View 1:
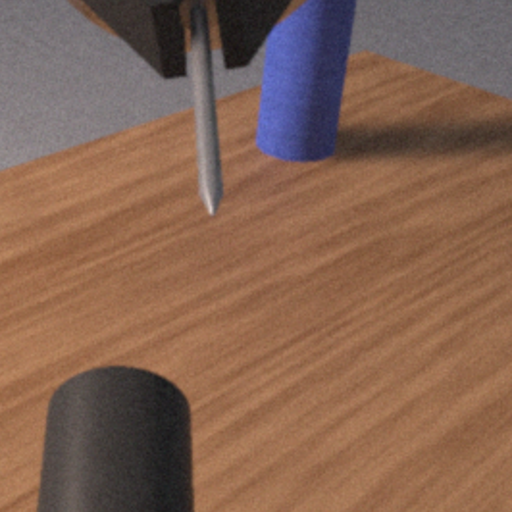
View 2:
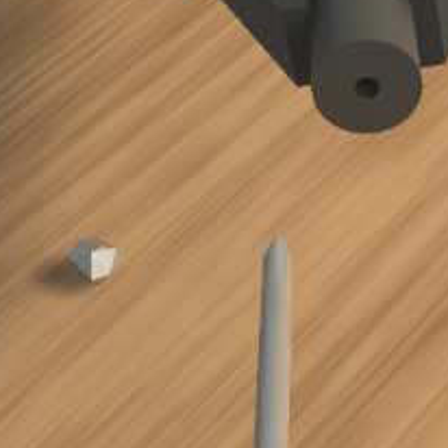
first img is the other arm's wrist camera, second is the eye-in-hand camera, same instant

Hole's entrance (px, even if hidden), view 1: [119, 415]
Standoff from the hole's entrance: 35.2 mm
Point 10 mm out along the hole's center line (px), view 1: [121, 354]
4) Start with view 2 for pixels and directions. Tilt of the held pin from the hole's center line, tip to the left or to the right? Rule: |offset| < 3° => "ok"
ok
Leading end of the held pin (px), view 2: [278, 234]
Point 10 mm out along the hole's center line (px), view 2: [369, 124]
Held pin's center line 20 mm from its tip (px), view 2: [274, 344]
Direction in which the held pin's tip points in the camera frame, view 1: [0.00, 0.63, -0.78]
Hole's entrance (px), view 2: [366, 88]
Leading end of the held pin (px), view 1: [213, 216]
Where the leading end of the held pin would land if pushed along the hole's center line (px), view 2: [283, 88]
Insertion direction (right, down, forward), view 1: [0.00, 0.63, -0.78]
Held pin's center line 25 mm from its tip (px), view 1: [206, 120]
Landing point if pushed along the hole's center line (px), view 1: [226, 402]
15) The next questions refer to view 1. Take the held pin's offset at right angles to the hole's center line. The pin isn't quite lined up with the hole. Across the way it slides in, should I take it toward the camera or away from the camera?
away
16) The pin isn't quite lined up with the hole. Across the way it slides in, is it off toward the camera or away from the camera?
toward
